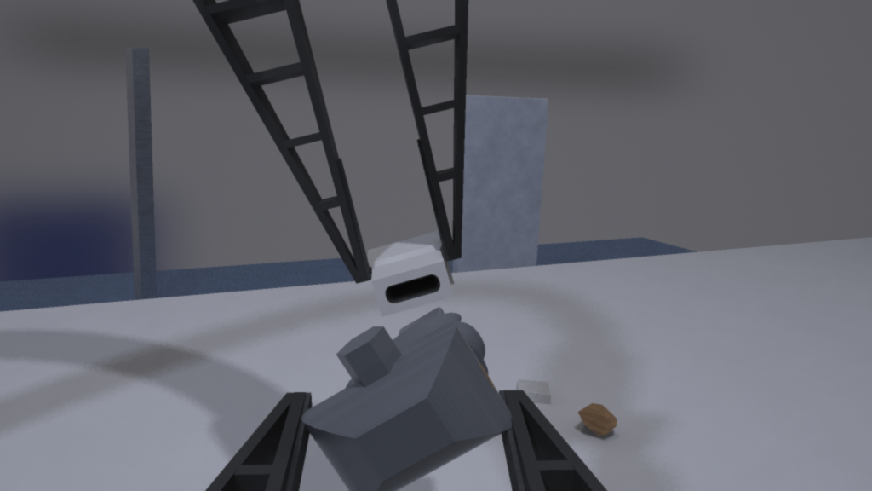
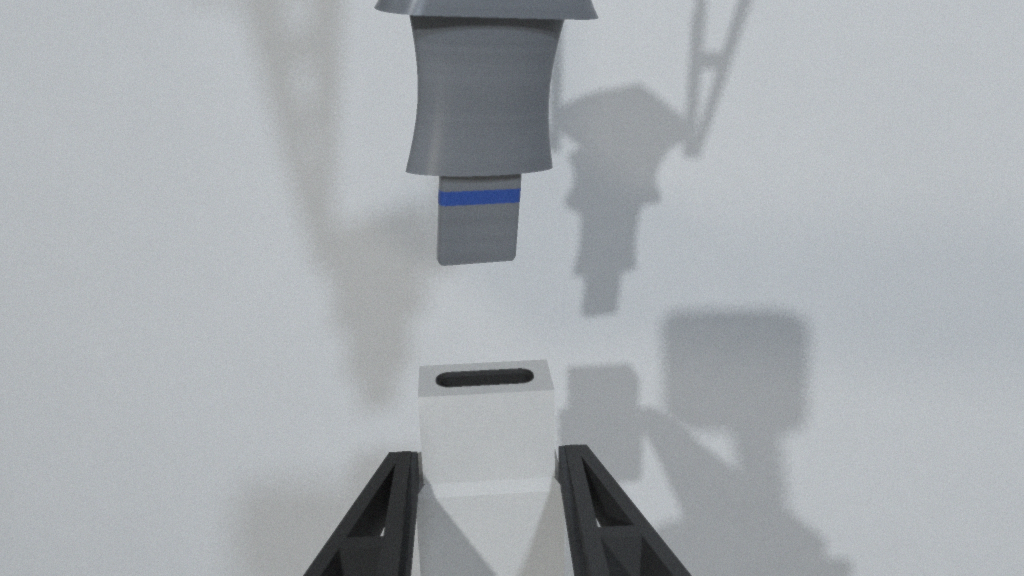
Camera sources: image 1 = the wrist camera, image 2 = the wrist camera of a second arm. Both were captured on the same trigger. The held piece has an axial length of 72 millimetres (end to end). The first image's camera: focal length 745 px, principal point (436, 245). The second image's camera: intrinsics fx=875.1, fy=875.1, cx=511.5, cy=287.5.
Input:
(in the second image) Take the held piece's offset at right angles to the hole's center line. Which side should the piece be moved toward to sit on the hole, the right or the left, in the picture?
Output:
right
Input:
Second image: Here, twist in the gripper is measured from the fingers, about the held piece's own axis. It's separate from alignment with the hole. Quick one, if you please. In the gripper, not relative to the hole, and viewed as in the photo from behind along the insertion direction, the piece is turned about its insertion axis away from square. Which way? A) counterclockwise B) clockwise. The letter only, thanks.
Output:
A
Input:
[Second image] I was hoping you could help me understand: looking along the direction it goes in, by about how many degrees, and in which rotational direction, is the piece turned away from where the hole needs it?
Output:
16° counterclockwise
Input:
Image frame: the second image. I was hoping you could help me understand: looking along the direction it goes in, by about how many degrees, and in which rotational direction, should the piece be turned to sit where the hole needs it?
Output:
16° clockwise
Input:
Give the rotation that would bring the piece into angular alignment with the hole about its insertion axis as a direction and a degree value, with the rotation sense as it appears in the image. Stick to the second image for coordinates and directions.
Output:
clockwise 16 deg
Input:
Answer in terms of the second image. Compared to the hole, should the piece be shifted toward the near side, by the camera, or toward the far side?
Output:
Toward the near side, 4.3 mm.
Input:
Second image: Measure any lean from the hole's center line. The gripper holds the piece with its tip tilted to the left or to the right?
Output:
The tip is tilted to the left.
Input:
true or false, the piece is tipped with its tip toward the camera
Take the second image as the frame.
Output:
false
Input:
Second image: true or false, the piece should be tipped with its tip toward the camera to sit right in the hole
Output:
true
